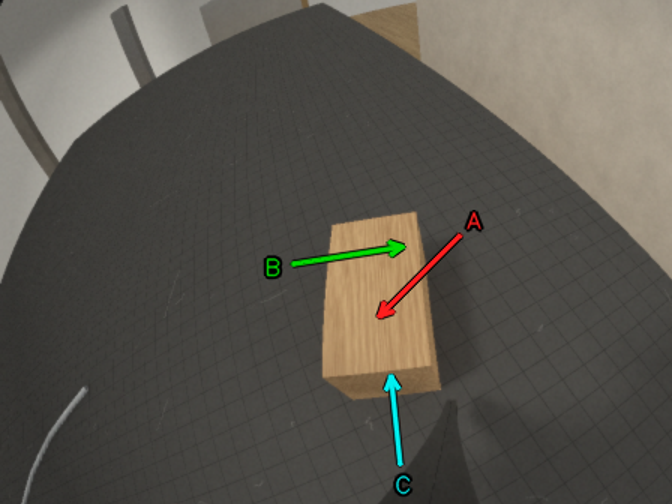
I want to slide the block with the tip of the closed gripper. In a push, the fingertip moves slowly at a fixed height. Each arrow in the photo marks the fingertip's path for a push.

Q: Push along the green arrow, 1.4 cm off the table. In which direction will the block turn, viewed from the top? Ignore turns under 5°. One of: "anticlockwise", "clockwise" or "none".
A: clockwise
